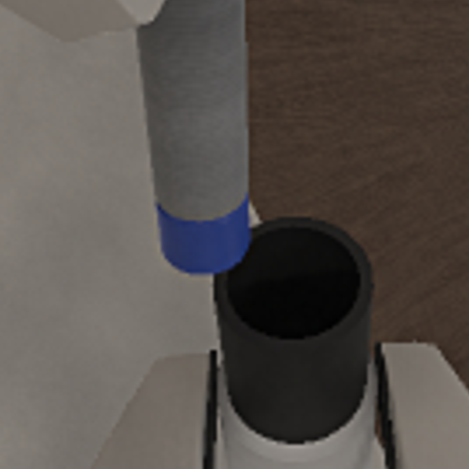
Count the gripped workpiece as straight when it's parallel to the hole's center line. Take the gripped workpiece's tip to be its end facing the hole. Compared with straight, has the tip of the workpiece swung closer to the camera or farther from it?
closer

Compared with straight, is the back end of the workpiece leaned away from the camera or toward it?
Away from the camera

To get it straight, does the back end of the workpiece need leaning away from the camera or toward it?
Toward the camera

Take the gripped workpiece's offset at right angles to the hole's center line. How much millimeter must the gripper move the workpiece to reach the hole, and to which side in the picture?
9.0 mm to the right

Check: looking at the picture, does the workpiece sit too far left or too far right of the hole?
Too far left

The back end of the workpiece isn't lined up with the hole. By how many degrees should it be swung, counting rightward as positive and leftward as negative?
-3°

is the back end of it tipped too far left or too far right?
right

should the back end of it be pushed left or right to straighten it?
left

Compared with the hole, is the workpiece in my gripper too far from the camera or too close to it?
It's too close to the camera.

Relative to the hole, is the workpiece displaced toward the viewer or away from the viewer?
Toward the viewer

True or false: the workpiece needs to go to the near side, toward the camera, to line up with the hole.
False
